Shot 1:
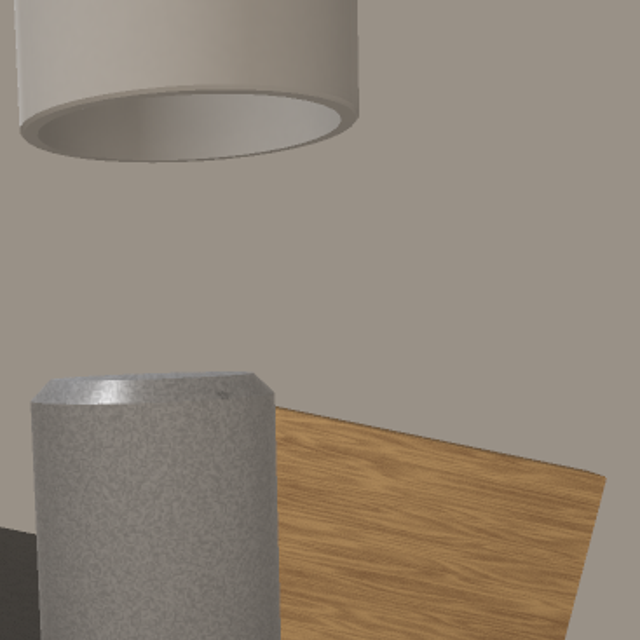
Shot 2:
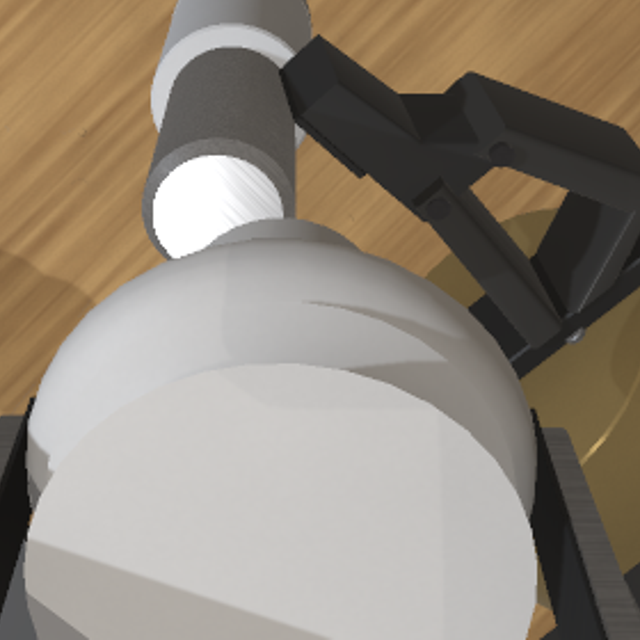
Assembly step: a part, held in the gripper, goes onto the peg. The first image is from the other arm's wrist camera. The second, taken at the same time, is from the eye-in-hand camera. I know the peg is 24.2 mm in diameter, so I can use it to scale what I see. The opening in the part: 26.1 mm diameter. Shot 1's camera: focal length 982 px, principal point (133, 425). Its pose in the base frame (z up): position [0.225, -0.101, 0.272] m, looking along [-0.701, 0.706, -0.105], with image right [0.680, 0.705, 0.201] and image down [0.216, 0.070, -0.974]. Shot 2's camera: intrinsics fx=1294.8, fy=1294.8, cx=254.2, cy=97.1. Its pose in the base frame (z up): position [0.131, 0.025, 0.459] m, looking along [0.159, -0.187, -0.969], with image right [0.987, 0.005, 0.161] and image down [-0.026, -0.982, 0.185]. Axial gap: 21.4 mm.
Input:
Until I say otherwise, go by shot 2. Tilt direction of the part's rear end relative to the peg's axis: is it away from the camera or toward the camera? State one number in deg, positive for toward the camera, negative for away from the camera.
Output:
0
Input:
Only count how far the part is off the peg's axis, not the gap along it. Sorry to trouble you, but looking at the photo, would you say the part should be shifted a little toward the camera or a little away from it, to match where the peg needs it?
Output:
toward
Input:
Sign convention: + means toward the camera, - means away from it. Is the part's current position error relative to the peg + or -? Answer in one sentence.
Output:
The error is -.
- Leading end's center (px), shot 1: (187, 132)
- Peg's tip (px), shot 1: (151, 376)
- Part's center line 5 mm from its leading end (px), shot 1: (186, 73)
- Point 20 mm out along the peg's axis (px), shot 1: (144, 171)
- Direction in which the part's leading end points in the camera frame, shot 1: [0.04, 1.00, 0.08]
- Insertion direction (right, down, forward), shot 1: [0.04, 1.00, 0.08]
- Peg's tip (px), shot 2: (218, 215)
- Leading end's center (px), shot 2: (281, 311)
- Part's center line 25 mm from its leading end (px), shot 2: (280, 412)
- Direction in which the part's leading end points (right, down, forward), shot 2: [0.02, -0.34, 0.94]
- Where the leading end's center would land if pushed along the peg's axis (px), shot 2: (282, 244)
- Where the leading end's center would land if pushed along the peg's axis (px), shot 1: (195, 377)
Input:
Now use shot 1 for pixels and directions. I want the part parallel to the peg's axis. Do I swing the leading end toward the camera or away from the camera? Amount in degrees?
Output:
0°
